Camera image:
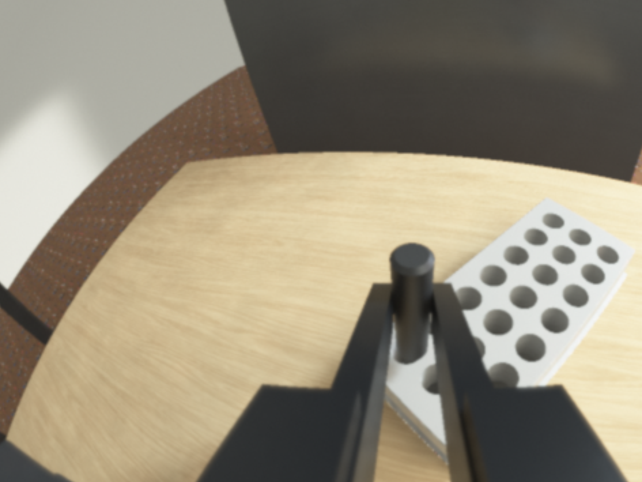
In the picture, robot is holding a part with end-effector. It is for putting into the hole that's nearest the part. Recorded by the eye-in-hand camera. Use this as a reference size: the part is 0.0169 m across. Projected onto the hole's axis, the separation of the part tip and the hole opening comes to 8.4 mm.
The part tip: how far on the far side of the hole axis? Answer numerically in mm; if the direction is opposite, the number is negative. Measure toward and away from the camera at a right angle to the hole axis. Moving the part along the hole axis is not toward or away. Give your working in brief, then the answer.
Tip at [412, 348], hole at [407, 349]
Gap along the axis ≈ 8.4 mm
Pushed straight in, it lands at [413, 355]
Its miss has a component of 6.9 px towards the camera
Scale that way ≈ 1.59 px/mm
Offset = 6.9 / 1.59 = 4.3 mm
=> -4.3

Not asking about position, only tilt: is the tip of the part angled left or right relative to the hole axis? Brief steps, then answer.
Tip at [412, 348]
50 mm back along its center line: [412, 290]
If it were straight, that would be at [398, 293]
The difference has a component of 13.6 px right
At about 2.44 px/mm, that's 13.6 / 2.44 = 5.6 mm
Its upper end leans asin(5.6 / 50) = 6° that way, so its tip points left
=> Left

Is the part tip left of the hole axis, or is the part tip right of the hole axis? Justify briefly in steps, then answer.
Tip at [412, 348], hole at [407, 349]
Gap along the axis ≈ 8.4 mm
Pushed straight in, it lands at [413, 355]
Its miss has a component of 5.0 px right
Scale that way ≈ 1.8 px/mm
Offset = 5.0 / 1.8 = 2.8 mm
=> Right
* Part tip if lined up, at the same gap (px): [405, 342]
